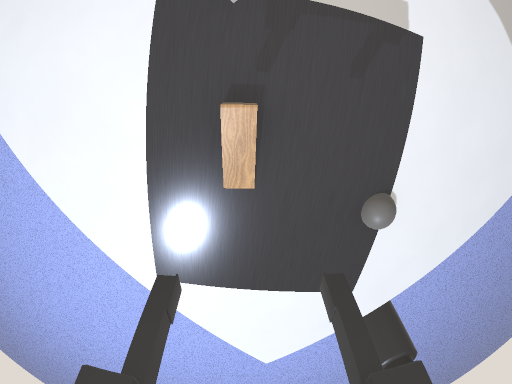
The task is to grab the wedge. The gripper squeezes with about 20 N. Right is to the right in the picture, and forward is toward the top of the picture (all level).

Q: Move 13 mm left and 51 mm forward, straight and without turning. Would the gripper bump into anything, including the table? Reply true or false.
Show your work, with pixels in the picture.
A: Path of the gripper's tip: [250, 283] to [209, 173]
Height above the table: 132 mm to 132 mm
Nothing is in the way.
Answer: false
